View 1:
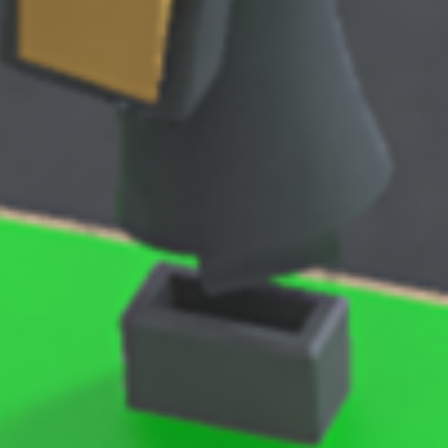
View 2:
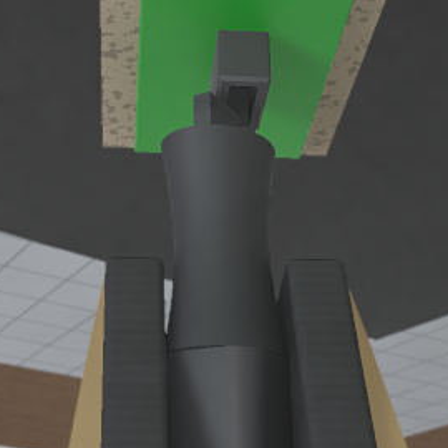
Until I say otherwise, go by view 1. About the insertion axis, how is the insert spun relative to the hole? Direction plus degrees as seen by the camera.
CCW 31°
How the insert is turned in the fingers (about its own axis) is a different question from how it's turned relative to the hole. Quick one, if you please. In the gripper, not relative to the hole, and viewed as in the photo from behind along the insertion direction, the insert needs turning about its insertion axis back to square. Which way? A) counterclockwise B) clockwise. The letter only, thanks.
B
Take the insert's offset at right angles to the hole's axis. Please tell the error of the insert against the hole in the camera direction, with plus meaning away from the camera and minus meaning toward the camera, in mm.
+2.0 mm
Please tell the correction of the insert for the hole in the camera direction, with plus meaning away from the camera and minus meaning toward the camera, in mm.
-2.0 mm
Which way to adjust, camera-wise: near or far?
Near.
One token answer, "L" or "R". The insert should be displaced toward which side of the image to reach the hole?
L
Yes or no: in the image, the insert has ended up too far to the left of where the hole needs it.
No
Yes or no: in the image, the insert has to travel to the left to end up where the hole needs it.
Yes
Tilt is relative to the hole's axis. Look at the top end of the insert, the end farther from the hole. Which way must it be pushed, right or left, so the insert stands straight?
Right
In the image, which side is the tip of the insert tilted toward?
Right
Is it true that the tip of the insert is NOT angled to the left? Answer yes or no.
yes
